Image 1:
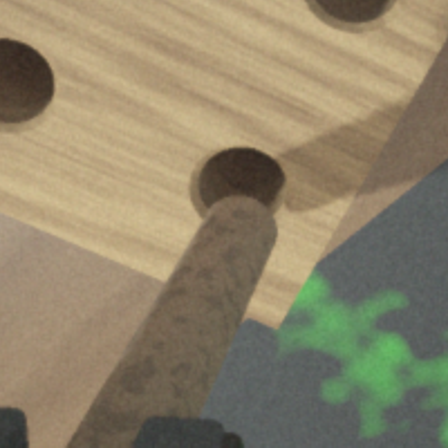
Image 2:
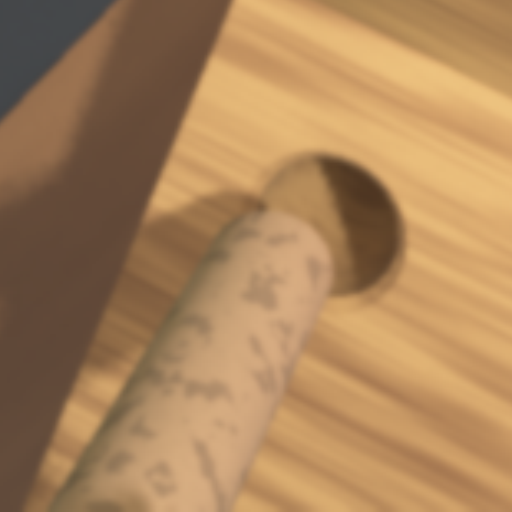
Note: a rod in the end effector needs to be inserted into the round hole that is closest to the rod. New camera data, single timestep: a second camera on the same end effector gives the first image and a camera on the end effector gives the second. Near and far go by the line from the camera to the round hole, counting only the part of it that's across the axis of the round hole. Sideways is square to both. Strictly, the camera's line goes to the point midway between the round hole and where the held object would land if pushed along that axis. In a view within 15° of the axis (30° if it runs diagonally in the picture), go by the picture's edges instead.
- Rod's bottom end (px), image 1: (240, 229)
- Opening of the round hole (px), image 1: (241, 190)
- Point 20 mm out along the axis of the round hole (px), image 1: (211, 284)
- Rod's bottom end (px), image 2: (270, 268)
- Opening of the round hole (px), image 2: (322, 233)
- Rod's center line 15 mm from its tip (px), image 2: (207, 387)
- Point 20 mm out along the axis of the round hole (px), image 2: (219, 367)
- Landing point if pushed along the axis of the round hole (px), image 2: (307, 222)
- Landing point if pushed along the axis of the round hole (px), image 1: (250, 196)
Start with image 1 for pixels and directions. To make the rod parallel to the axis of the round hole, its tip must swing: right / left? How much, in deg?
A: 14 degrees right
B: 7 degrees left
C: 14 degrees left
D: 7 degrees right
B
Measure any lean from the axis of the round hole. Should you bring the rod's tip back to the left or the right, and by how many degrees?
The left, 7°
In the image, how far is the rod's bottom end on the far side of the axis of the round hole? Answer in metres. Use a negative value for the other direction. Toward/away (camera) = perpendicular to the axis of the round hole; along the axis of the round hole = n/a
0.0005
